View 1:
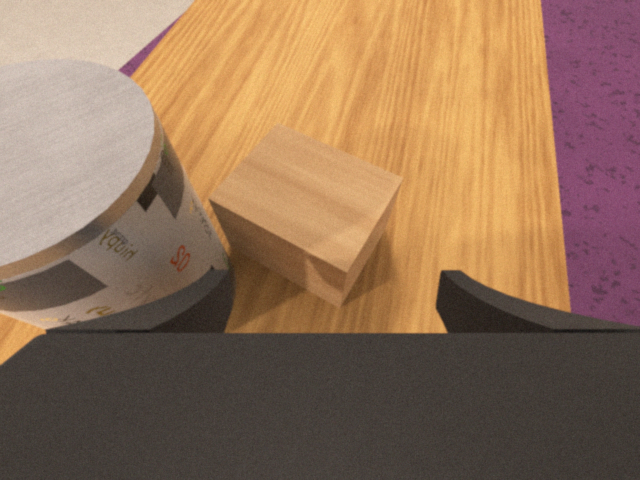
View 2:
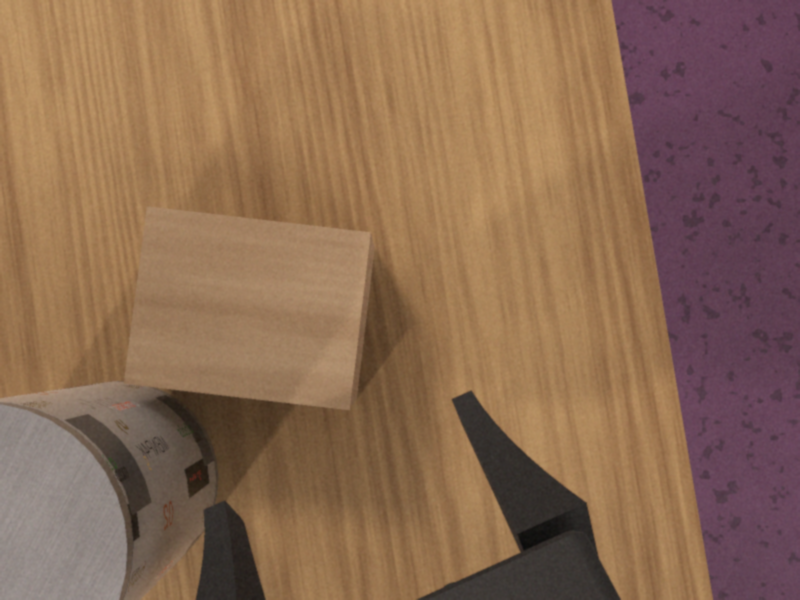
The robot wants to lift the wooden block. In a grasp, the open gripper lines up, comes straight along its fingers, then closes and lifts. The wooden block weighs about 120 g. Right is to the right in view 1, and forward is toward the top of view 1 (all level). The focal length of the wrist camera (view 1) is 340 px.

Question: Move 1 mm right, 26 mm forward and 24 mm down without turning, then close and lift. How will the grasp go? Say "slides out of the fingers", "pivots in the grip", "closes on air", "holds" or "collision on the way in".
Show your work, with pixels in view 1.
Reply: Open fingertips: (252, 252) and (415, 252)
Their height above the table: 38 mm
Way in: clear.
The fingers overlap it by 16 mm from their tips.
They meet a corner or a slope.
That's too steep for friction to hold.
Answer: slides out of the fingers

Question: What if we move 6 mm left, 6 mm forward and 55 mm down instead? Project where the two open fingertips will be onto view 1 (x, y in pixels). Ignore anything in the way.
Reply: (243, 315) and (389, 315)

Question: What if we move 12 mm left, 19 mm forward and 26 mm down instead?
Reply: (223, 268) and (386, 269)

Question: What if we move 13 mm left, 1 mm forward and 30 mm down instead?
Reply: (217, 311) and (387, 311)

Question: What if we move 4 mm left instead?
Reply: (220, 288) and (427, 288)

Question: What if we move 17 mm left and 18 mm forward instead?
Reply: (192, 243) and (385, 244)

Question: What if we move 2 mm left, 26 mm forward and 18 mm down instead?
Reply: (242, 247) and (409, 248)

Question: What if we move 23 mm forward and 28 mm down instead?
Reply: (250, 262) and (410, 263)
